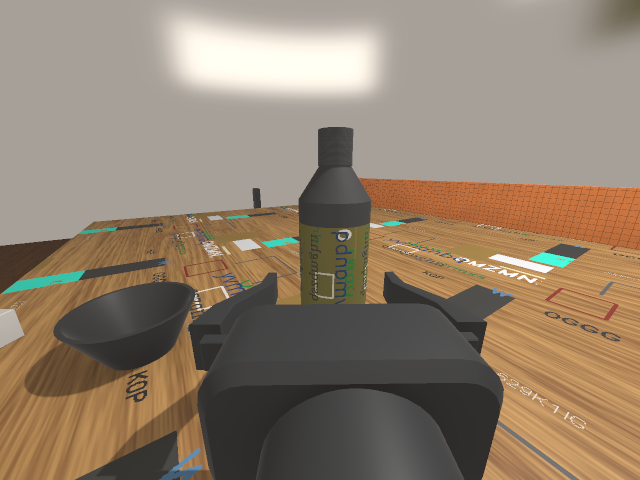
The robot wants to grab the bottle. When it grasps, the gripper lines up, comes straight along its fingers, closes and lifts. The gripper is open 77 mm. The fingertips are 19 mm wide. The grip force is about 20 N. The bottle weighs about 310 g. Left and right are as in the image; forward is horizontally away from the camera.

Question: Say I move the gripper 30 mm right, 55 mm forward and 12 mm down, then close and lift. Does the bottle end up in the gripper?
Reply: No
